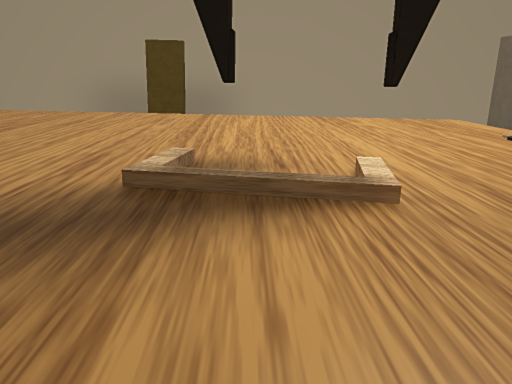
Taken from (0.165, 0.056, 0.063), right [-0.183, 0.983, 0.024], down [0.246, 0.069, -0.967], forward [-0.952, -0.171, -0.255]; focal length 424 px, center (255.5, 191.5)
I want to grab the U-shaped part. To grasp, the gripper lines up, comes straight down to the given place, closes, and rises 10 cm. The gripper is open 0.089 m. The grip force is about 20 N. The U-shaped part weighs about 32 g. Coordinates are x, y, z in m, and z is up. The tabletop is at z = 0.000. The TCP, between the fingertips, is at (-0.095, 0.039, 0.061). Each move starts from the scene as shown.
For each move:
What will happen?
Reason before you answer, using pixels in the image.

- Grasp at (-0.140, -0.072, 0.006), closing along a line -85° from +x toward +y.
Open fingertips: (107, 152) and (219, 156)
Their height above the table: 0.006 m
Way in: clear.
The fingers overlap it by 0.004 m from their tips.
Width at the pads: 0.017 m
Once gripped, the pads press on it head-on.
Weight: about 32 g
Center of mass: (262, 175), 0.086 m horizontally from the middle of where it's gripped
The pads can hold that.
Answer: It's held firmly, and lifts cleanly.

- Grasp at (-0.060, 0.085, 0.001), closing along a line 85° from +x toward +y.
Open fingertips: (302, 195) and (477, 212)
Their height above the table: 0.001 m
Way in: a finger hits the U-shaped part at (302, 181).
Answer: A finger hits the U-shaped part on the way in.

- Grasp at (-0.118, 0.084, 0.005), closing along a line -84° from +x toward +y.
Open fingertips: (306, 170) and (444, 176)
Their height above the table: 0.005 m
Way in: clear.
The fingers overlap it by 0.005 m from their tips.
Width at the pads: 0.017 m
Once gripped, the pads press on it head-on.
Weight: about 32 g
Center of mass: (262, 175), 0.073 m horizontally from the middle of where it's gripped
The pads can hold that.
Answer: It's held firmly, and lifts cleanly.

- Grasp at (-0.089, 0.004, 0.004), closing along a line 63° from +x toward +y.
Open fingertips: (195, 167) and (307, 189)
Their height above the table: 0.004 m
Way in: a finger hits the U-shaped part at (315, 178).
Answer: A finger hits the U-shaped part on the way in.

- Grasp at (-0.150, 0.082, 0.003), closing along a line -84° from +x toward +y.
Open fingertips: (307, 165) and (430, 169)
Their height above the table: 0.003 m
Way in: clear.
The fingers overlap it by 0.007 m from their tips.
Width at the pads: 0.017 m
Once gripped, the pads press on it head-on.
Weight: about 32 g
Center of mass: (262, 175), 0.090 m horizontally from the middle of where it's gripped
The pads can hold that.
Answer: It's held firmly, and lifts cleanly.

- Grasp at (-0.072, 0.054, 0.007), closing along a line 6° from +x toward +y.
Open fingertips: (334, 206) and (322, 168)
Their height above the table: 0.007 m
Way in: clear.
The fingers overlap it by 0.003 m from their tips.
Width at the pads: 0.018 m
Once gripped, the pads press on it about 5° from head-on.
Weight: about 32 g
Center of mass: (262, 175), 0.046 m horizontally from the middle of where it's gripped
The pads can hold that.
Answer: It's held firmly, and lifts cleanly.

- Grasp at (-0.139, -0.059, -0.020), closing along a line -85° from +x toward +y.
Open fingertips: (123, 185) and (235, 191)
Their height above the table: -0.020 m
Way in: a finger hits the table at (239, 164).
Answer: A finger hits the table on the way in.
